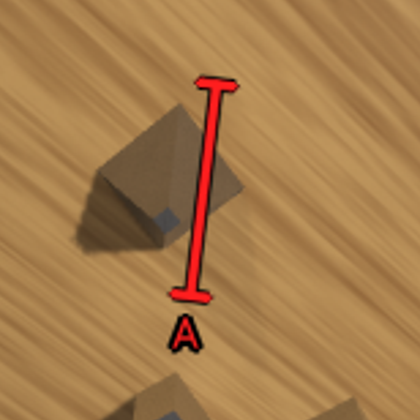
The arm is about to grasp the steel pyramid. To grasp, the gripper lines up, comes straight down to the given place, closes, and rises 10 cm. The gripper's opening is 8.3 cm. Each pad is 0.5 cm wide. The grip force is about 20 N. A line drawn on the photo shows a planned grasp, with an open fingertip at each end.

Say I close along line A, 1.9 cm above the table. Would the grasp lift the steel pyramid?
No
